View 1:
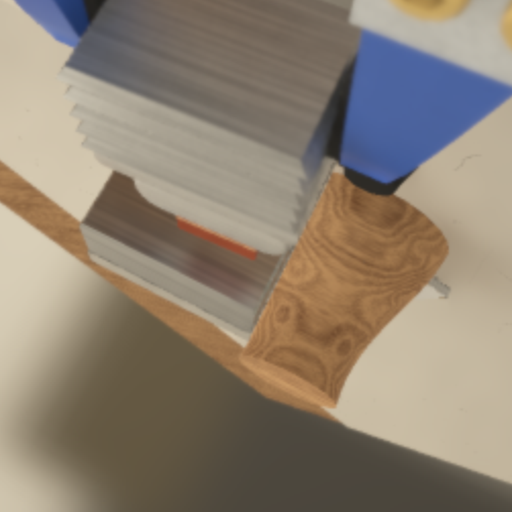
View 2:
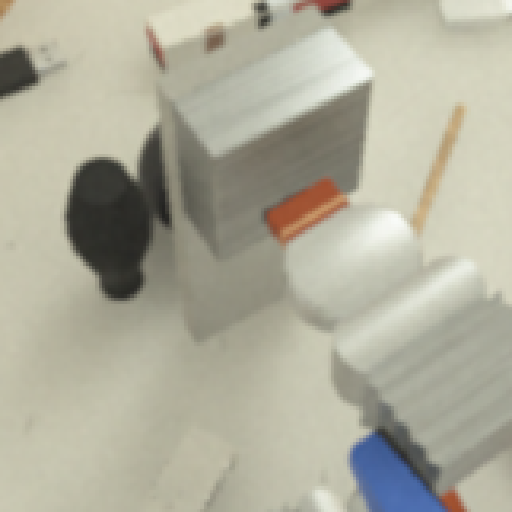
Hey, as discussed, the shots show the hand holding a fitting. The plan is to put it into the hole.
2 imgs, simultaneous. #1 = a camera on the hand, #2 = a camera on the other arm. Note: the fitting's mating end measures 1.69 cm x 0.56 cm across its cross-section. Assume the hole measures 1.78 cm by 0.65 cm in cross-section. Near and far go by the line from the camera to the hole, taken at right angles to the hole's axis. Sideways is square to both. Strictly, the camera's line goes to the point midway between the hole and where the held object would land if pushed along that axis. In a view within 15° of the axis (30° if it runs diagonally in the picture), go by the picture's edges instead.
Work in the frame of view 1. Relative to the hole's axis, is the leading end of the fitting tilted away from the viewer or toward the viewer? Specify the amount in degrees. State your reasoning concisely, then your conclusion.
If it were straight, the fitting would be seen about 19° from end-on
It's seen about 21° from end-on
Its tail end leans 21 - 19 = 2° away from the viewer, so its leading end points toward the viewer
Final answer: Toward, 2 deg
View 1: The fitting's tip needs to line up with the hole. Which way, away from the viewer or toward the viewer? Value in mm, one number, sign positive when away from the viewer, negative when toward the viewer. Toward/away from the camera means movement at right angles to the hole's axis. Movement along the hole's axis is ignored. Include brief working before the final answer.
View 1: leading end at x=221, y=233, hole at x=236, y=141
View 2: leading end at x=296, y=201, hole at x=292, y=201
Let g be the gap along the axis, d the offset away from view 1's camera, and s the offset to the right in view 1
s ≈ -1.2 mm
In view 1 it looks -18.8 mm out along the axis: 0.43 g + 0.9 d + 0.01 s = -18.8
In view 2 it looks 0.5 mm out along the axis: 0.89 g + 0.46 d + 0.01 s = 0.5
Solving: g = 15.1 mm, d = -28.1 mm
Final answer: +28.1
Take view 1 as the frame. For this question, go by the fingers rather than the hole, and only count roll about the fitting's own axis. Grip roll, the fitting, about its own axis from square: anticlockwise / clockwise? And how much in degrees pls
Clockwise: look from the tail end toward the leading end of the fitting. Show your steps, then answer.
Across its leading end, its midline runs from x=186, y=217 to x=258, y=248
Square in the fingers, that would run from x=186, y=216 to x=257, y=250
So it's rolled about 2° anticlockwise
Final answer: Anticlockwise, 2 deg
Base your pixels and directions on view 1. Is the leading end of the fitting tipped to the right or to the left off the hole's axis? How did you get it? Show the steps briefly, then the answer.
Leading end at x=221, y=233
50 mm back along its center line: x=219, y=112
If it were straight, that would be at x=231, y=121
The difference has a component of 13.7 px to the left
At about 6.89 px/mm, that's 13.7 / 6.89 = 2.0 mm
Its tail end leans asin(2.0 / 50) = 2° that way, so its leading end points to the right
Final answer: Right
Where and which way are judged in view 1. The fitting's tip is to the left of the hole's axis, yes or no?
Yes
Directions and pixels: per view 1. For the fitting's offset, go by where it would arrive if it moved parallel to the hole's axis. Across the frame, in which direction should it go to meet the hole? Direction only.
right
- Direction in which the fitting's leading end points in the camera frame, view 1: [0.04, 0.42, 0.91]
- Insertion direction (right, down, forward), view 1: [0.00, 0.39, 0.92]
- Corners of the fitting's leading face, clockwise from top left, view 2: x=267, y=212, x=325, y=177, x=325, y=190, x=267, y=225
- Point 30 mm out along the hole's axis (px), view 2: x=359, y=290
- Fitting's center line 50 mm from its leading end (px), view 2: x=439, y=371
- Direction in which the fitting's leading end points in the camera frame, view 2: [-0.54, -0.69, 0.48]
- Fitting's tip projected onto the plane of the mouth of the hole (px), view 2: x=261, y=155
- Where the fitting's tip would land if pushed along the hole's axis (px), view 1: x=219, y=255
